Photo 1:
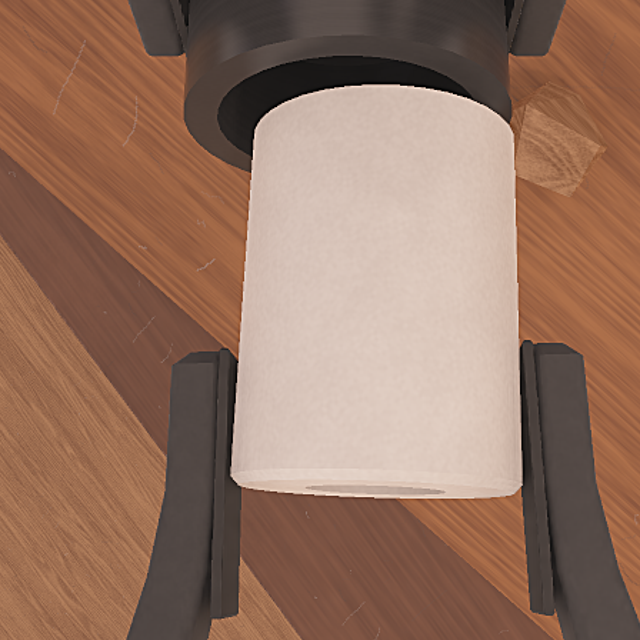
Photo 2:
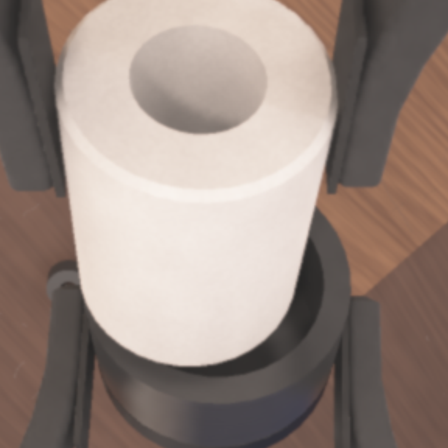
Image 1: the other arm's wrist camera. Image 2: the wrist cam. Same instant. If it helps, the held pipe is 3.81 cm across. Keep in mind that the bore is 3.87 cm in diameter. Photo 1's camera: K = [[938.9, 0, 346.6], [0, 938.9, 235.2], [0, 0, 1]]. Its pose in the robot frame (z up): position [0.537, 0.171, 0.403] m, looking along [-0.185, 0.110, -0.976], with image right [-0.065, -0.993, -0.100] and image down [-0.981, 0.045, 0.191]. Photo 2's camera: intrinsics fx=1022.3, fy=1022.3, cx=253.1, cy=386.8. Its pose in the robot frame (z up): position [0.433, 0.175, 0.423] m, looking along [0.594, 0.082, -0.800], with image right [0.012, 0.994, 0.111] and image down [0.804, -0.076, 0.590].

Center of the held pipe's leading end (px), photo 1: [383, 145]
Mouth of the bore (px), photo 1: [347, 123]
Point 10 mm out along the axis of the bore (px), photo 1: [348, 185]
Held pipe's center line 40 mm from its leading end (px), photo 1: [377, 418]
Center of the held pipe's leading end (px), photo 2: [188, 268]
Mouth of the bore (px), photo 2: [217, 279]
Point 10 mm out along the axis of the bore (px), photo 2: [218, 250]
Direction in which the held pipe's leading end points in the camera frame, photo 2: [-0.08, 0.41, 0.91]
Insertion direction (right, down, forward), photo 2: [-0.05, 0.39, 0.92]
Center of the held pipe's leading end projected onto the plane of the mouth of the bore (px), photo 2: [188, 278]
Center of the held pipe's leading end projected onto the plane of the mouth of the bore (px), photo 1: [382, 122]

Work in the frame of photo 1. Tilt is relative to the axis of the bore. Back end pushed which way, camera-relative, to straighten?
Toward the camera.

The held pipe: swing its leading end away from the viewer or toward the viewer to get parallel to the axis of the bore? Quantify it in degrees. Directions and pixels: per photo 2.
Away, 1°

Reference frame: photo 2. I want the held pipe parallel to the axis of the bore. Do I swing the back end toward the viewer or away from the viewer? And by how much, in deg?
Toward, 1°
